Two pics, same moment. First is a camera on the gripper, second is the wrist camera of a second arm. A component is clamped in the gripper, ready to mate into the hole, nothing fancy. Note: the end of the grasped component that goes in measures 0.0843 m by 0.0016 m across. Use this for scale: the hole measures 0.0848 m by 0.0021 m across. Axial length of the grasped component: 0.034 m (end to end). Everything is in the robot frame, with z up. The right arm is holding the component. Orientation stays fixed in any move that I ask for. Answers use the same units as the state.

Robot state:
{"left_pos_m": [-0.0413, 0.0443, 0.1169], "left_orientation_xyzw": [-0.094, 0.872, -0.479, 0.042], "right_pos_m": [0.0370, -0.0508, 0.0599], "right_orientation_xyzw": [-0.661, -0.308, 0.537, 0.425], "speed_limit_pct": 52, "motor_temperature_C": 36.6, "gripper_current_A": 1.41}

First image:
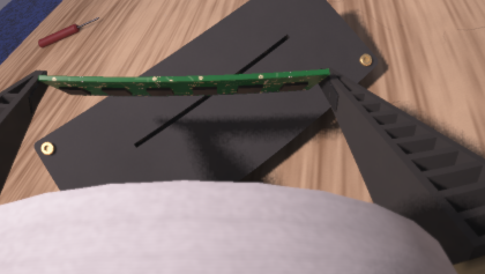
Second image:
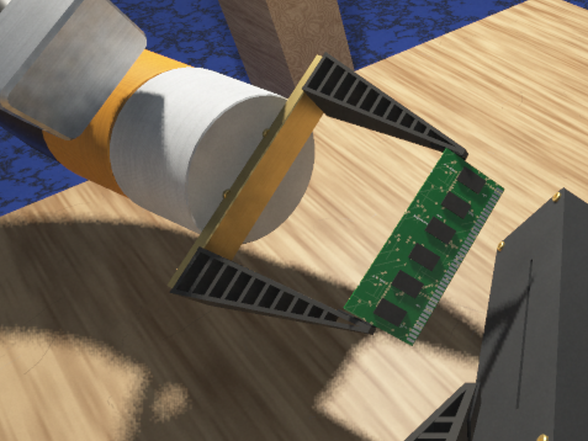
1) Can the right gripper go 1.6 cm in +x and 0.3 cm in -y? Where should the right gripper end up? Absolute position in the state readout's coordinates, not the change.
[0.0530, -0.0538, 0.0599]
